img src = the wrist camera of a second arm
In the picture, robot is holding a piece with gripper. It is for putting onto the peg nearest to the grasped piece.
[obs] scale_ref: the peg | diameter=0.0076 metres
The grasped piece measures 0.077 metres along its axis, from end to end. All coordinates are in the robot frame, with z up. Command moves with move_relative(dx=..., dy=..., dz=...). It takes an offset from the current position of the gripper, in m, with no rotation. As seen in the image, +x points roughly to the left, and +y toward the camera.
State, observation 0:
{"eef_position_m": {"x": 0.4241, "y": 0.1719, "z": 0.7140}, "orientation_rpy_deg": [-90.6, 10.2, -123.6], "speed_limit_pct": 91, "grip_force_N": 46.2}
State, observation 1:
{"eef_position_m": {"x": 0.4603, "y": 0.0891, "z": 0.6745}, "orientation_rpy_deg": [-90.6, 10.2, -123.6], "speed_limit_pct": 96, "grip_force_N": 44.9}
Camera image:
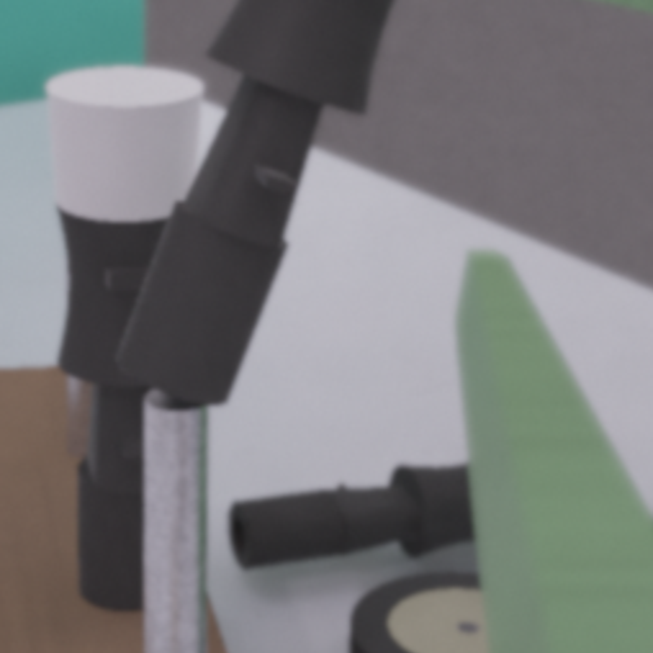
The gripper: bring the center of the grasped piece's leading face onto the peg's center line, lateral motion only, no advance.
move_relative(dx=-0.0009, dy=-0.0011, dz=0.0000)

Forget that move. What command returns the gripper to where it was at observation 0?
move_relative(dx=-0.0362, dy=0.0828, dz=0.0395)
